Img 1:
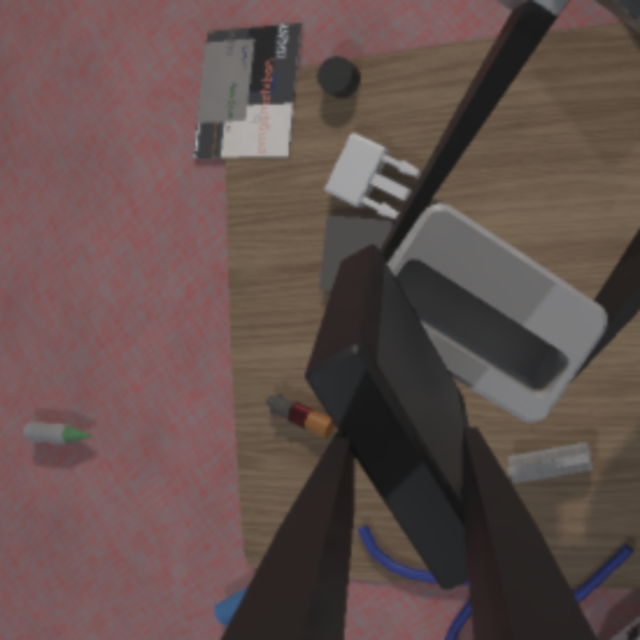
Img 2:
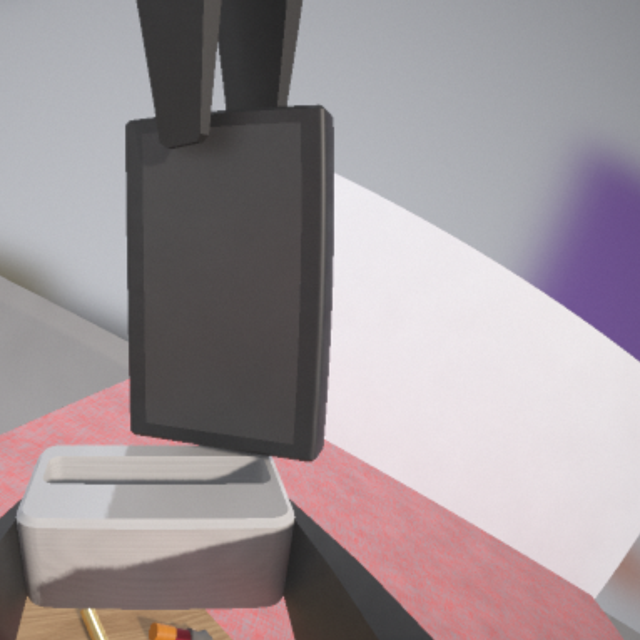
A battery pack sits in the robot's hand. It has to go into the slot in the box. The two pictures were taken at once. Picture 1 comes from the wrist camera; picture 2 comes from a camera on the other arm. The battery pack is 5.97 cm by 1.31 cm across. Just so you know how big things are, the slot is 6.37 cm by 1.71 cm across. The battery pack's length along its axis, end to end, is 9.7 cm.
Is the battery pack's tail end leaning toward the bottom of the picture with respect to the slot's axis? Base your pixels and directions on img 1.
yes
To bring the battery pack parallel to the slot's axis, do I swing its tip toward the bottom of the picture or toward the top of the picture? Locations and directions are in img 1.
down
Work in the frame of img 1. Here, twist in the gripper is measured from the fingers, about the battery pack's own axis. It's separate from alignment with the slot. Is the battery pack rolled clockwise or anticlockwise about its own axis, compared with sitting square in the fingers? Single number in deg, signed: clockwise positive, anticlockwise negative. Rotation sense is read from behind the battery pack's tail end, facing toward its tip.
-29
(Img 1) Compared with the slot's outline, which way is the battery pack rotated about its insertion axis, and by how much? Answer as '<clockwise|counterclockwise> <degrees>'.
clockwise 28
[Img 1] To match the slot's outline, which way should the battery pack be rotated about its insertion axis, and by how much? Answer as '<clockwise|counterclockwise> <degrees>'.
counterclockwise 28
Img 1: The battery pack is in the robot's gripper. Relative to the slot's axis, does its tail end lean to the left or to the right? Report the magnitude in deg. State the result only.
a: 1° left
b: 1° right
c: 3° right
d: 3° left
d
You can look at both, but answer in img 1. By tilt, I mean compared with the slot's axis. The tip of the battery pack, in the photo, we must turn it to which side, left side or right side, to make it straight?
left
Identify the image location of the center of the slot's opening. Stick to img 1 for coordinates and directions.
(479, 330)
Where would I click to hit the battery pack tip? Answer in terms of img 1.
(403, 332)
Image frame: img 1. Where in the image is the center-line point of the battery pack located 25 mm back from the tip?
(403, 360)
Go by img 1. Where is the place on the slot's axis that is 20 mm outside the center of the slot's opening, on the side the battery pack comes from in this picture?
(489, 344)
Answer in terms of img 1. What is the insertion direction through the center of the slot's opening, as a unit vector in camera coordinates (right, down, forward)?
[-0.05, -0.18, 0.98]
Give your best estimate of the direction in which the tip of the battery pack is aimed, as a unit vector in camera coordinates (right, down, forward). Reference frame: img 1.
[0.00, -0.27, 0.96]
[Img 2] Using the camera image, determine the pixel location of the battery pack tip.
(223, 442)
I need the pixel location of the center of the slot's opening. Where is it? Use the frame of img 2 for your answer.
(156, 469)
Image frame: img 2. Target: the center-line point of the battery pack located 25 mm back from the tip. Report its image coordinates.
(225, 361)
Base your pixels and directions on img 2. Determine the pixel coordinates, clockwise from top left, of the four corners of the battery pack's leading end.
(133, 434), (149, 425), (319, 450), (311, 462)
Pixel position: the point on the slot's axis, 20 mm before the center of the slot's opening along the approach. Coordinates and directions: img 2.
(156, 403)
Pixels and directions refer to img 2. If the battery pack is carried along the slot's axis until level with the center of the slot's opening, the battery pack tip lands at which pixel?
(223, 449)
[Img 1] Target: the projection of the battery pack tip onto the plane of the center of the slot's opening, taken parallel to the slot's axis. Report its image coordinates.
(403, 331)
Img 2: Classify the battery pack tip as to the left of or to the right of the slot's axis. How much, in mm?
19.4 mm right
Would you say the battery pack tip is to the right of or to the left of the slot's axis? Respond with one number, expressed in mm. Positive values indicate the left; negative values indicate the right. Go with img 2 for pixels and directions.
-19.4
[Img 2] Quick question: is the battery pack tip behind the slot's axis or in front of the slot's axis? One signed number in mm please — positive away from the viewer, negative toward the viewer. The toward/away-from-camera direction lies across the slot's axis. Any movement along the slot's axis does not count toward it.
14.7
